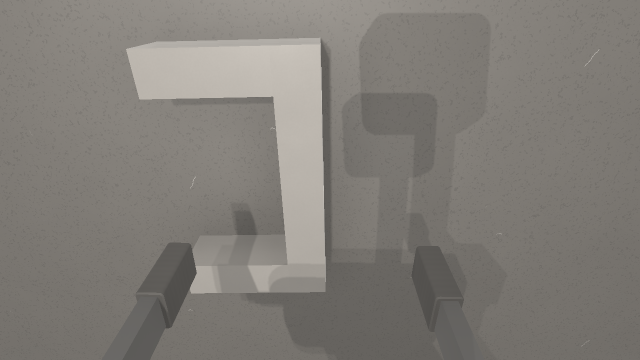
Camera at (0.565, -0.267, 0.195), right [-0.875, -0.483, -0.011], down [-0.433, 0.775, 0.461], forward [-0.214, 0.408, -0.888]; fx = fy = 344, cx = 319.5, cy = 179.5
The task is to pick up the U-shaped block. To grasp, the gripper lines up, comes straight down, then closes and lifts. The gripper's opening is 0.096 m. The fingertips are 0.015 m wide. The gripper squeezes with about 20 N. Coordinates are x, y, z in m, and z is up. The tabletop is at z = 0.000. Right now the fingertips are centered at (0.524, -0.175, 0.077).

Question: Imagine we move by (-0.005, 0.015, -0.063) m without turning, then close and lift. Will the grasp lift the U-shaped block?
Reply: Yes.

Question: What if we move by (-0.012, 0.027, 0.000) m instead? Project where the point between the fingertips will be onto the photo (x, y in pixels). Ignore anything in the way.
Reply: (300, 307)

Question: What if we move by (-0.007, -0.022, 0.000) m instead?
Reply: (342, 231)
